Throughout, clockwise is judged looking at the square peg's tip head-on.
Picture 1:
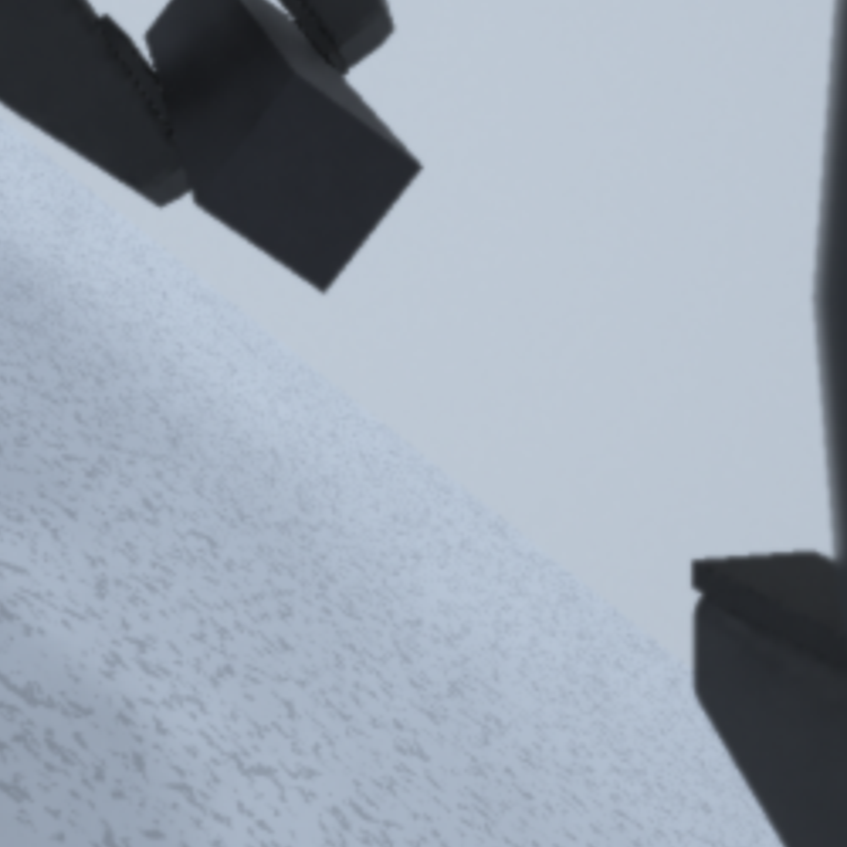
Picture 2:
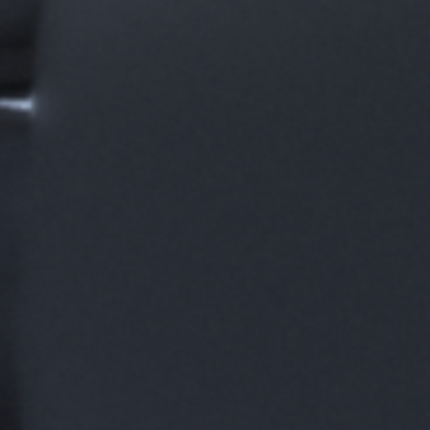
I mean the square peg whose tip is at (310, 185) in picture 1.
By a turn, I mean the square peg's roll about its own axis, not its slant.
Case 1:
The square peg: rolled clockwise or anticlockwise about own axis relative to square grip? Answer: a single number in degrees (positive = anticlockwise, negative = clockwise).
16
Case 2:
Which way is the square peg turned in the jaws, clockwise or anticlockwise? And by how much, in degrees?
Anticlockwise, 16°
